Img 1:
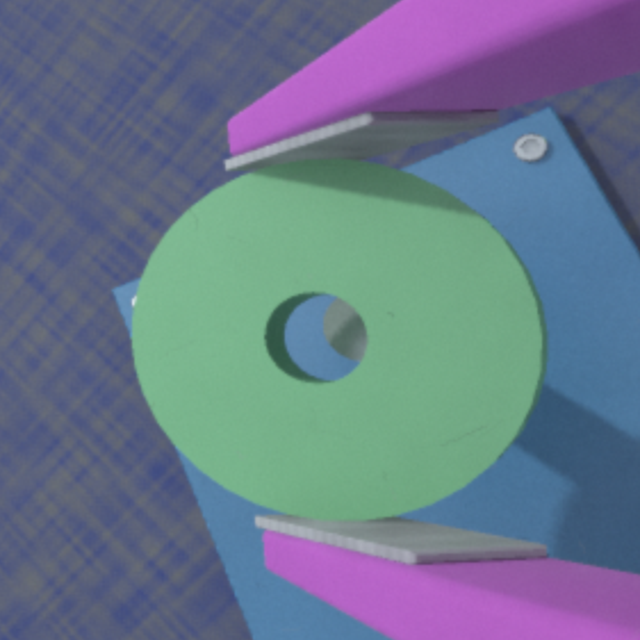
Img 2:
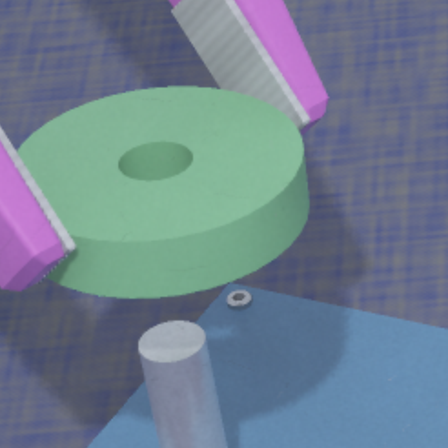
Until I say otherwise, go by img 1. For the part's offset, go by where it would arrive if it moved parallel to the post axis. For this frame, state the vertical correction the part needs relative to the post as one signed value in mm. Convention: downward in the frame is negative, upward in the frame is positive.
+3.2 mm
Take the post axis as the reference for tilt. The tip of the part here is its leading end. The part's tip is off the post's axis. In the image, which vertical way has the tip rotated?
Up
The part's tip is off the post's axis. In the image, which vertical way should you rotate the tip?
Down
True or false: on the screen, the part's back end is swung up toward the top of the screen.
False
